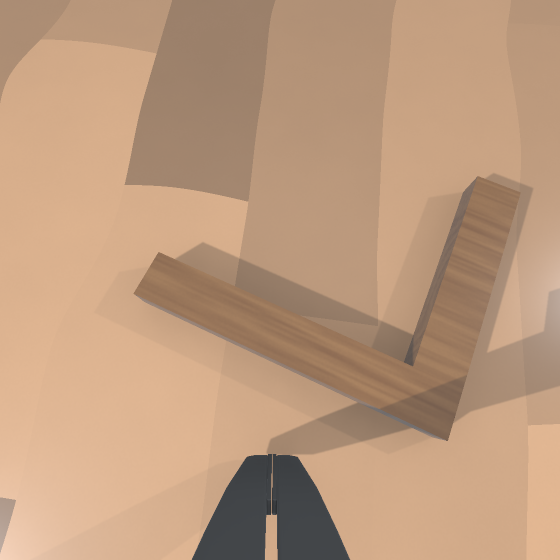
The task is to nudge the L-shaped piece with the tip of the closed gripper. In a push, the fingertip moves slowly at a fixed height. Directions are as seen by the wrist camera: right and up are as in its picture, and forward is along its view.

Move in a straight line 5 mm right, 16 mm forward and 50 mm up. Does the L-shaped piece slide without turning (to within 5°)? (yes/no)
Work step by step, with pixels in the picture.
The push goes from (272, 460) to (285, 304).
In the picture, it goes mostly up.
The center of mass is at (365, 314).
The push's line passes left of the center of mass.
Pushing up, left of the center of mass, turns it clockwise.
Answer: no
